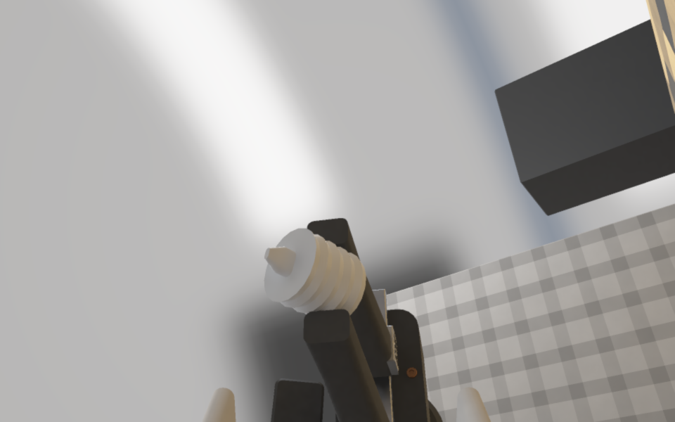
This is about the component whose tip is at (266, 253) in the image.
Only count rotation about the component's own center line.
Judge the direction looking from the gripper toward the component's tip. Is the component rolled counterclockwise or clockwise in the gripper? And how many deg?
counterclockwise, 16.9°
